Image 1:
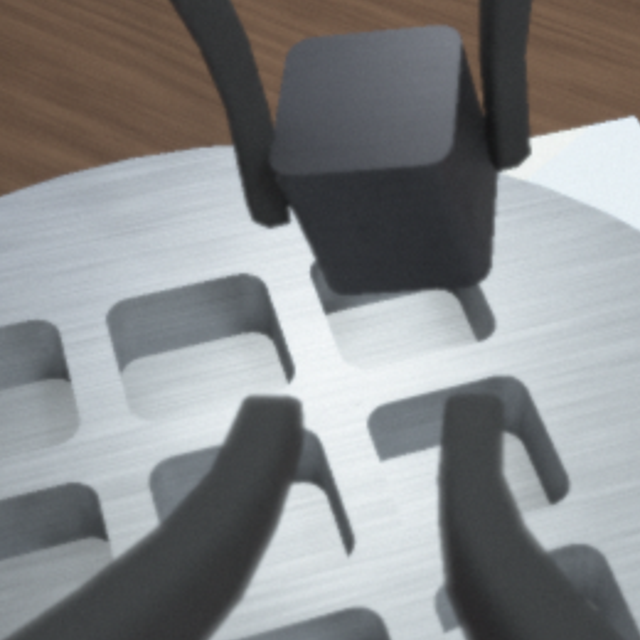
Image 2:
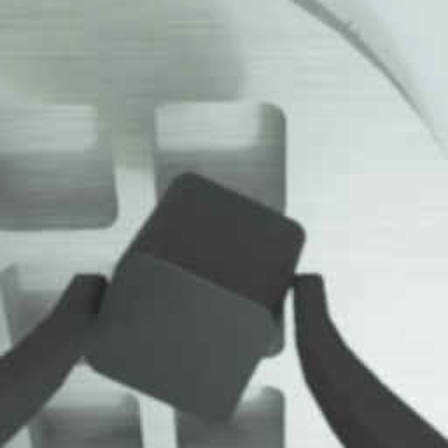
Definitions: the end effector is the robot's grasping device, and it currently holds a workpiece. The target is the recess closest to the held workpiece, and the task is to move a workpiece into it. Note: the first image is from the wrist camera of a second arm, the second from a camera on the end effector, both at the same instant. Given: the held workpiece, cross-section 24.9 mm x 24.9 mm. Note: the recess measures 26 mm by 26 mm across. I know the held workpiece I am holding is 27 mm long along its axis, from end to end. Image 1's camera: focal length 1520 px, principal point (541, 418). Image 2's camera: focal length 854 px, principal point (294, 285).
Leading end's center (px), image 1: (413, 223)
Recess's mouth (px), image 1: (402, 297)
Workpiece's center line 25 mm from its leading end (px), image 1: (370, 109)
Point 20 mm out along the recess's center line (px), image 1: (399, 209)
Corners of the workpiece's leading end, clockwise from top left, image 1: (341, 165), (499, 153), (490, 286), (323, 297)
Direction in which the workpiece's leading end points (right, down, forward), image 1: [0.16, 0.51, 0.84]
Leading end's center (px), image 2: (221, 253)
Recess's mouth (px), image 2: (220, 167)
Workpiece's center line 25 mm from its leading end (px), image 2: (180, 334)
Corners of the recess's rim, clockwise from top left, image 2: (147, 103), (287, 101), (286, 225), (157, 228)
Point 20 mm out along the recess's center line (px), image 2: (219, 212)
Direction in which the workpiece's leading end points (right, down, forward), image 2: [0.17, -0.53, 0.83]
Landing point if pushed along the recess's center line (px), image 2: (221, 197)
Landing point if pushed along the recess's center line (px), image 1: (414, 325)
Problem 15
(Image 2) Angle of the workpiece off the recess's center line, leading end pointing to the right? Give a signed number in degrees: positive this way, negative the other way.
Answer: 14
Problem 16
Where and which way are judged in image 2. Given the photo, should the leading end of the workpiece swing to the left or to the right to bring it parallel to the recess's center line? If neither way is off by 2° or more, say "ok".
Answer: Left
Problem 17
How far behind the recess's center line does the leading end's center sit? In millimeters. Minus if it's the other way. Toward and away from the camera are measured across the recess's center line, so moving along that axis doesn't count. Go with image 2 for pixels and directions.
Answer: 6.5
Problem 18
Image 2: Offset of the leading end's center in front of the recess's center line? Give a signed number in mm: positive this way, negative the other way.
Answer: -6.5
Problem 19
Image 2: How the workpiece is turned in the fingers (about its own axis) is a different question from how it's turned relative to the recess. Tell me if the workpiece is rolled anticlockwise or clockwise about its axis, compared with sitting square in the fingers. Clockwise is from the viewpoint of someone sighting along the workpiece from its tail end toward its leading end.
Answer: Clockwise
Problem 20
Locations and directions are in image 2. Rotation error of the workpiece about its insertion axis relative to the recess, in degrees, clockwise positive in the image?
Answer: +23
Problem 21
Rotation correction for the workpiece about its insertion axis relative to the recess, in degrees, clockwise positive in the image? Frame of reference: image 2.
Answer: -23
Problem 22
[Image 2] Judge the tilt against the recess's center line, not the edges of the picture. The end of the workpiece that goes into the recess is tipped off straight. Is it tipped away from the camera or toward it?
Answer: toward
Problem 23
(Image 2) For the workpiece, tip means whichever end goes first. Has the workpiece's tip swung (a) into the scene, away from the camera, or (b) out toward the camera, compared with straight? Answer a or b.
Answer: b
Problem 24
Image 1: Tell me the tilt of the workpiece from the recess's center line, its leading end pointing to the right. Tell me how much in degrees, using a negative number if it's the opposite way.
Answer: 13
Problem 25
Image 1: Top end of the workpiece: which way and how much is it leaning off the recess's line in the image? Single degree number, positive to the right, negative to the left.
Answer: -13°
